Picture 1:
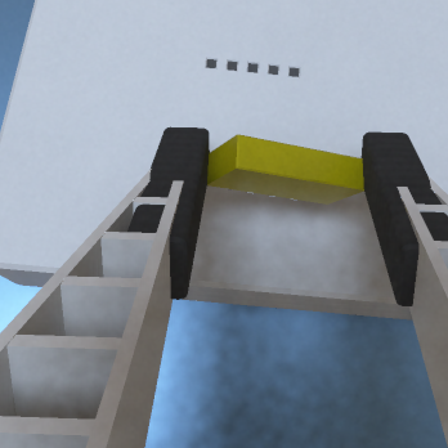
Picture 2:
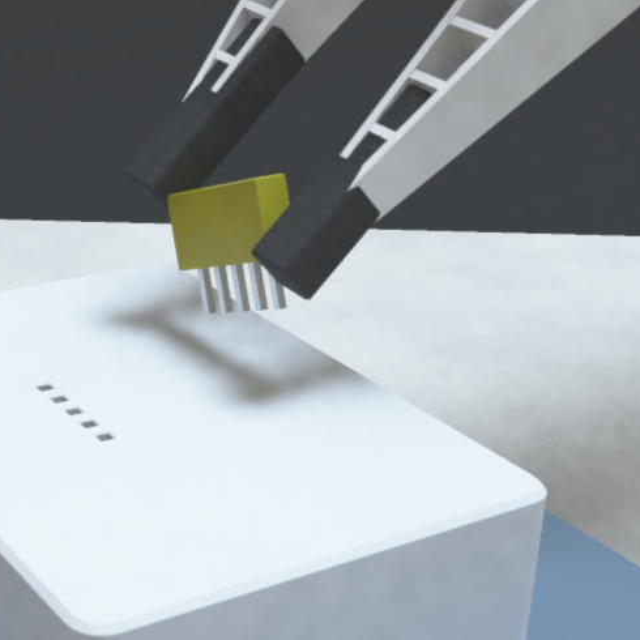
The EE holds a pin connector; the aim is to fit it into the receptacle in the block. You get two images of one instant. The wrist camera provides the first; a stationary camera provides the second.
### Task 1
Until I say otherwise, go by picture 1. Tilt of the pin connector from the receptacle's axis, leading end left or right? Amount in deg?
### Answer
left, 22°
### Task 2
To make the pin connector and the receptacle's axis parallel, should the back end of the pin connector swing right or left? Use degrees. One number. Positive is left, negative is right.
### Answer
22
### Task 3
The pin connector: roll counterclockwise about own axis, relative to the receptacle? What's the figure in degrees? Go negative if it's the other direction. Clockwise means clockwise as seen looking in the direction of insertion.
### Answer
3
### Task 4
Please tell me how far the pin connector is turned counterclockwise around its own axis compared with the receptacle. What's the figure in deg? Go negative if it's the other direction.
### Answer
3
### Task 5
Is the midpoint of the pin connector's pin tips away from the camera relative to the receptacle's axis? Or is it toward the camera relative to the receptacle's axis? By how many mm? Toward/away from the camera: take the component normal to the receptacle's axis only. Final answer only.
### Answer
toward, 32.8 mm
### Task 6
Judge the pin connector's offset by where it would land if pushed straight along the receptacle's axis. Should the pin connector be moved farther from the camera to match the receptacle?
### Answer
Yes
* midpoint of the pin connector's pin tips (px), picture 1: [250, 189]
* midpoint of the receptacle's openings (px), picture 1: [253, 67]
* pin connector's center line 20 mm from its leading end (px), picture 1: [299, 165]
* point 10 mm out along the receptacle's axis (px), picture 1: [256, 48]
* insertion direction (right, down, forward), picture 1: [-0.08, 0.44, 0.89]
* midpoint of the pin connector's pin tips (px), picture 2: [244, 311]
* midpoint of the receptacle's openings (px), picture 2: [74, 410]
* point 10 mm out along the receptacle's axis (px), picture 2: [74, 354]
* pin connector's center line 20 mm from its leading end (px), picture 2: [224, 195]
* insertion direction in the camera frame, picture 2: [-0.01, 0.93, 0.36]
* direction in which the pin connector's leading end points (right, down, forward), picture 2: [0.17, 0.98, 0.04]
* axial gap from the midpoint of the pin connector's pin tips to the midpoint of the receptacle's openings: 10.9 mm
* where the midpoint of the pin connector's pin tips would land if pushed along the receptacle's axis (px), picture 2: [241, 369]
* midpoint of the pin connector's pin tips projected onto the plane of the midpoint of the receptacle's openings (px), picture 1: [246, 202]
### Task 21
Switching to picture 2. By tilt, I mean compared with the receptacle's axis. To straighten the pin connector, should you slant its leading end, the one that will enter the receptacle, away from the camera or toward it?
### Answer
away
